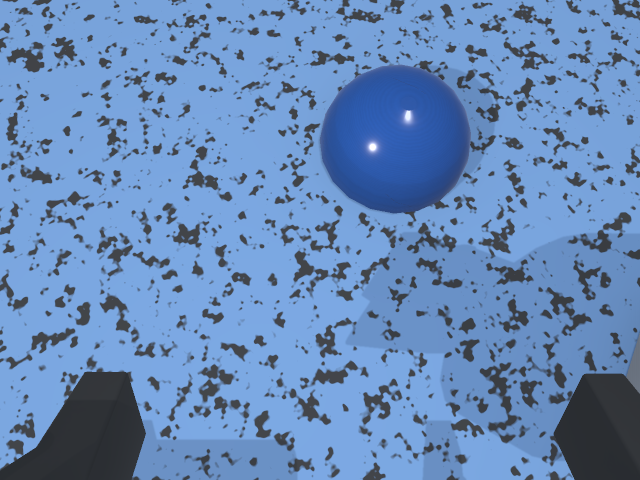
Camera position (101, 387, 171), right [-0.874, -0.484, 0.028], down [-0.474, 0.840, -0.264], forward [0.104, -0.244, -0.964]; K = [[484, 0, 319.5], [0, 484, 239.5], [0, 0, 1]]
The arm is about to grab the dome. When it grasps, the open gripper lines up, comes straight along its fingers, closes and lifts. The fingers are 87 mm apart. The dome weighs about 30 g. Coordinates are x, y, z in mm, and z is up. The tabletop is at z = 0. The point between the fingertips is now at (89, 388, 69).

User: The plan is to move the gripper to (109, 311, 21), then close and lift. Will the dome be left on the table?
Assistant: Yes.

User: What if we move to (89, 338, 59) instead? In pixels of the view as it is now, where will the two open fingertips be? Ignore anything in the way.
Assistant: (269, 211) and (618, 215)

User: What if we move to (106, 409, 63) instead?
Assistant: (19, 456) and (442, 456)

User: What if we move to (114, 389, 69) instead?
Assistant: (35, 345) and (456, 348)

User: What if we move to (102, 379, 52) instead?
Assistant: (136, 339) and (495, 341)

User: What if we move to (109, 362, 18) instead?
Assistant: (187, 287) and (458, 289)

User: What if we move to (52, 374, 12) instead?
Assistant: (322, 412) and (597, 413)
